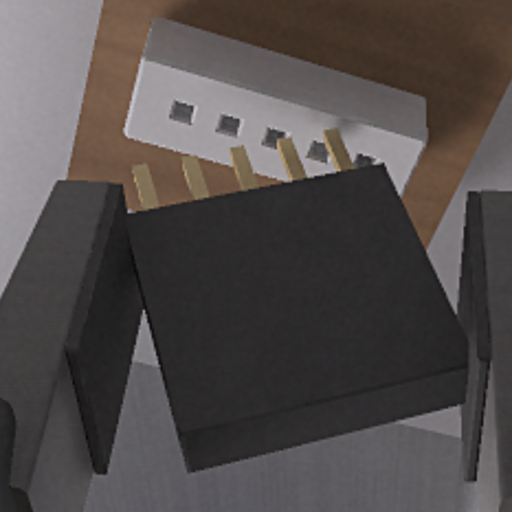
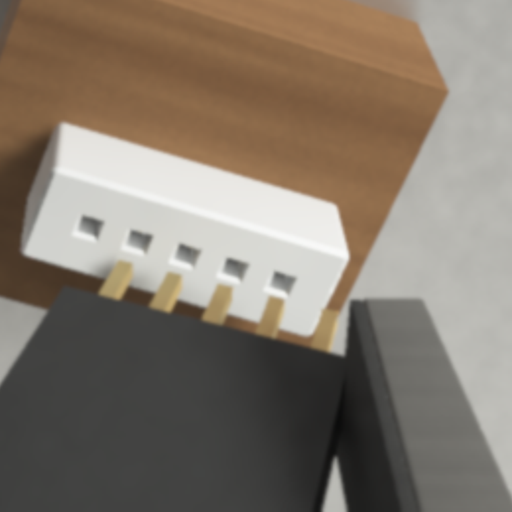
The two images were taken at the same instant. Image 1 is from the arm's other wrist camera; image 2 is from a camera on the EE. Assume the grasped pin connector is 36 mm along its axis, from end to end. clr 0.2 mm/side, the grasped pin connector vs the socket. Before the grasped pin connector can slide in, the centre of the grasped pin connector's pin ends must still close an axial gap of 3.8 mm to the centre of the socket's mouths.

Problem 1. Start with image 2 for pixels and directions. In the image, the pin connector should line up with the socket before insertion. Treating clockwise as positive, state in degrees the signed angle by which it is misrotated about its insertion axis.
-18°
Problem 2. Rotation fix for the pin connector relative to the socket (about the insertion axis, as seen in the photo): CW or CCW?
CW
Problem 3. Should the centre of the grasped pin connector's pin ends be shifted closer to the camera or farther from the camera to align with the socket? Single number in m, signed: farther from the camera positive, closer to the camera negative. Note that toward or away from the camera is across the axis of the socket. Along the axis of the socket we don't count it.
-0.001
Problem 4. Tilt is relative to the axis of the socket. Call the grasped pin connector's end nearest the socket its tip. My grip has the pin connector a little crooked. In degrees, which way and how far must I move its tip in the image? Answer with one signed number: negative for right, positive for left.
18°
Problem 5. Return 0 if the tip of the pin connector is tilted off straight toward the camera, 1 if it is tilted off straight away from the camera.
1
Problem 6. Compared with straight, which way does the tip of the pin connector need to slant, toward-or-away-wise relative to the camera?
Toward the camera
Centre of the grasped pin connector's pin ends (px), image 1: [237, 152]
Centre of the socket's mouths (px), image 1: [275, 139]
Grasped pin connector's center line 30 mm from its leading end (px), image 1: [316, 369]
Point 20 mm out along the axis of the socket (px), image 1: [259, 263]
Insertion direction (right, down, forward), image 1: [0.01, -0.70, 0.71]
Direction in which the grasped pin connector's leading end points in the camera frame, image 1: [-0.32, -0.73, 0.60]
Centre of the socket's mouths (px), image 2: [185, 256]
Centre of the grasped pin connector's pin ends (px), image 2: [225, 291]
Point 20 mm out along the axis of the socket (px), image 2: [194, 419]
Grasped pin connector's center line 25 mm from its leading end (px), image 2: [142, 481]
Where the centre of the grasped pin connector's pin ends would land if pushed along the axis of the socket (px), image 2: [222, 265]
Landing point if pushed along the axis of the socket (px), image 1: [240, 130]
